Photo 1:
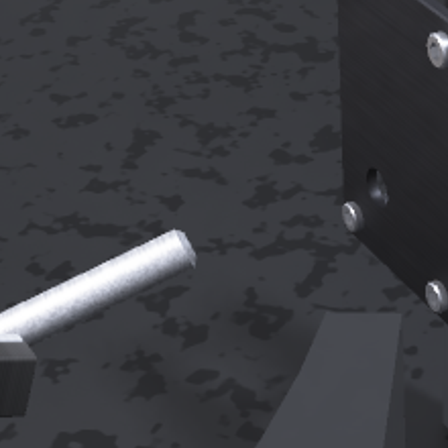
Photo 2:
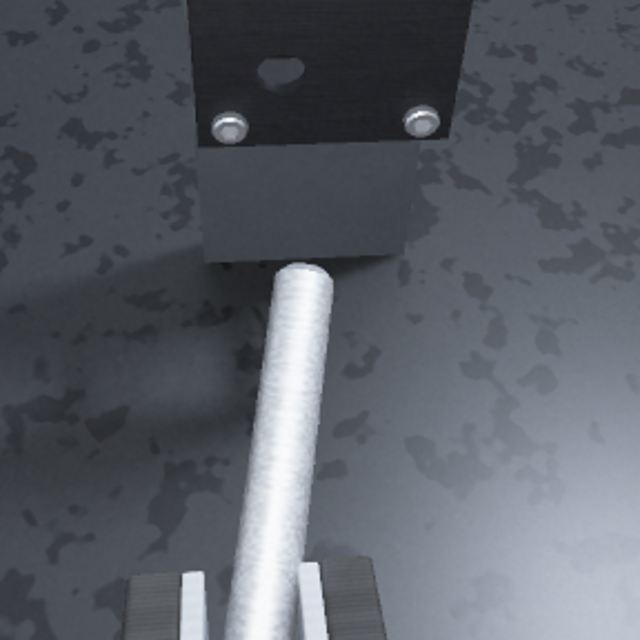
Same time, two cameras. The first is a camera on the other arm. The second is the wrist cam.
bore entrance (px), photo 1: (377, 188)
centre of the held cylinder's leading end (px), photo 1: (190, 245)
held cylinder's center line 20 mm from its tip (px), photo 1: (88, 294)
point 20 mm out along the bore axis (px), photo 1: (282, 216)
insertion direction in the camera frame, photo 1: [0.84, -0.33, 0.43]
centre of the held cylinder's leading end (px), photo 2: (305, 270)
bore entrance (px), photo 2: (281, 74)
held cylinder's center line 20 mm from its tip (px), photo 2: (285, 432)
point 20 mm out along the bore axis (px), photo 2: (289, 165)
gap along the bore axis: 38.9 mm
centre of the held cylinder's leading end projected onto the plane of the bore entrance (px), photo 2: (287, 73)
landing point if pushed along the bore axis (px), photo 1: (379, 189)

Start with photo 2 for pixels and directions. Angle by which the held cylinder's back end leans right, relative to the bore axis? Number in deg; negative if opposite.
-12.0

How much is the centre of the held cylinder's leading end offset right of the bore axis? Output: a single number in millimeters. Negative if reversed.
0.9

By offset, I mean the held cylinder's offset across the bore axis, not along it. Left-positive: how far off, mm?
-0.9 mm

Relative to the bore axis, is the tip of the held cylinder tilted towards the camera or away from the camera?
towards

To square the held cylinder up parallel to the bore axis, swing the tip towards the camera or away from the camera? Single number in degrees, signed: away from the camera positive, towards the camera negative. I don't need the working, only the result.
18.1

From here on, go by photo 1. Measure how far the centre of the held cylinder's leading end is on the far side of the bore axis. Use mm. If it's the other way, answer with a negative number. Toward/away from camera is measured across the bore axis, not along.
-0.8

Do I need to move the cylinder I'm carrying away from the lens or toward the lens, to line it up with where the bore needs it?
I need to move it away from the lens.
